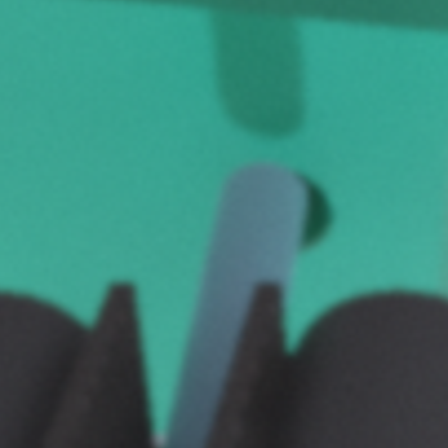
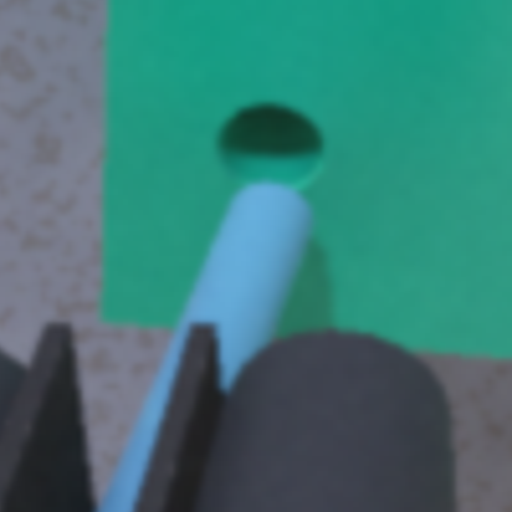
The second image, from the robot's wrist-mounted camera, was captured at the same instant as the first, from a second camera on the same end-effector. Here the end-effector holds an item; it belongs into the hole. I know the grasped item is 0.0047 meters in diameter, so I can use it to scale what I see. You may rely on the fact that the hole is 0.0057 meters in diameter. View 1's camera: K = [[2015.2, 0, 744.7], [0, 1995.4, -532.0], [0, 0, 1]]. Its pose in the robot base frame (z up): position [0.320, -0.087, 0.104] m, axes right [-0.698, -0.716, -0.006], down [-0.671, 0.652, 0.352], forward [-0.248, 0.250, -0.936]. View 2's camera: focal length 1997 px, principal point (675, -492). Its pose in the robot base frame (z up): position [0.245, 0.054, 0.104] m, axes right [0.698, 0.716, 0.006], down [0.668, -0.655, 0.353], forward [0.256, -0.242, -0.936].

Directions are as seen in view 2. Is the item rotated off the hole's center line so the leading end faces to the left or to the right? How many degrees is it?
5.1° right

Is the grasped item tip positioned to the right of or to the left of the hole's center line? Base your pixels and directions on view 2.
right

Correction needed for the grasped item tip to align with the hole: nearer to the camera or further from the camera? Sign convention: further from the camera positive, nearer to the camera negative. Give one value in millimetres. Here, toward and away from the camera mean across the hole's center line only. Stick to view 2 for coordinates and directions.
-2.7
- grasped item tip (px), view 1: (263, 197)
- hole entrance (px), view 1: (279, 212)
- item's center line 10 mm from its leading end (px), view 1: (235, 333)
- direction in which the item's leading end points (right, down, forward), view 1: [-0.09, -0.35, 0.93]
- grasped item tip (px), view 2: (271, 217)
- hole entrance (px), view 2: (271, 148)
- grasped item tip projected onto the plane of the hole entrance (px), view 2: (278, 191)
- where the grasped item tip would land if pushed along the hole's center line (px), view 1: (271, 170)

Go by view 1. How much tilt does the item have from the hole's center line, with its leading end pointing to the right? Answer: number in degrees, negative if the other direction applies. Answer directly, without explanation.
-5.0

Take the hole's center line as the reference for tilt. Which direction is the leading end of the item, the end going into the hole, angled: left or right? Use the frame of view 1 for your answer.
left
